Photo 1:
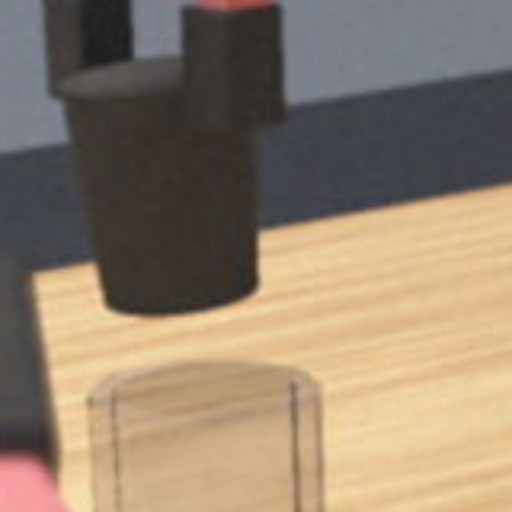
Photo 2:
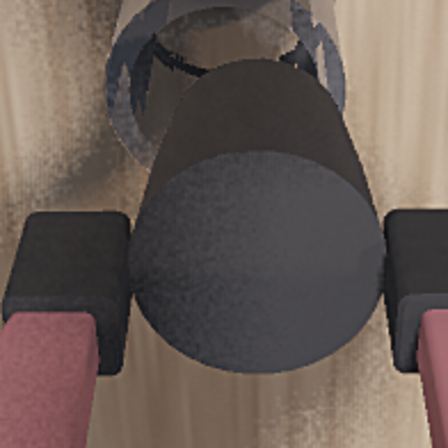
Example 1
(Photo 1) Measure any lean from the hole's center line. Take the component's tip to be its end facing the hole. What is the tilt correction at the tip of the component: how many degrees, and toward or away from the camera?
3° toward the camera

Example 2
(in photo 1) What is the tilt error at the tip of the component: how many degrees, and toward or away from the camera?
3° away from the camera

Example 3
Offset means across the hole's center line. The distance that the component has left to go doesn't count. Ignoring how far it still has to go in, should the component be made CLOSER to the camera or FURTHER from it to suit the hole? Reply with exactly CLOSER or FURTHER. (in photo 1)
CLOSER

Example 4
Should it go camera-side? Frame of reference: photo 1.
Yes.

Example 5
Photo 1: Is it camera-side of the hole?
No.

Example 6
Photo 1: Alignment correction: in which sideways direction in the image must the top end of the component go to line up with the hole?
Right

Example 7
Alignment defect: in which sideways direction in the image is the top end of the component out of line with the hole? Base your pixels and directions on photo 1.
Left

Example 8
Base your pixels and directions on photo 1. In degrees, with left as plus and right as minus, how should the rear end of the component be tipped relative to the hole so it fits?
-4°

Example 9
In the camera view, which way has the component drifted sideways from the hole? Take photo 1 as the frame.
To the left

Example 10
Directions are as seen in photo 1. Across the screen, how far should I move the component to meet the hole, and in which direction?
2.3 mm to the right
